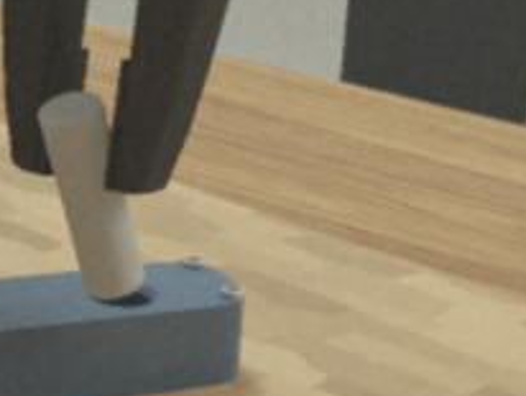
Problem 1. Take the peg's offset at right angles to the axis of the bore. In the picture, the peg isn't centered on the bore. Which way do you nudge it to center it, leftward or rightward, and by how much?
Rightward, 2 mm
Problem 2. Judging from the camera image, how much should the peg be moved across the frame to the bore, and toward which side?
2 mm toward the right
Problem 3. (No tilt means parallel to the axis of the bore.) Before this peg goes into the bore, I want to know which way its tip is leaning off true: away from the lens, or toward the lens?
Away from the lens
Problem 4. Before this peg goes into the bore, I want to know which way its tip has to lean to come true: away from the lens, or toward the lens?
Toward the lens
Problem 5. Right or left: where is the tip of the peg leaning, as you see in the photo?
right
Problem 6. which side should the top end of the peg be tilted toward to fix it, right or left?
right
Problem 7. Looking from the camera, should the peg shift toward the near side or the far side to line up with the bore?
Far side
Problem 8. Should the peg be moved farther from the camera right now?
Yes
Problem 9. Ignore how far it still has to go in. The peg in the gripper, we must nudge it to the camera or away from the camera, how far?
Away from the camera, 19 mm.
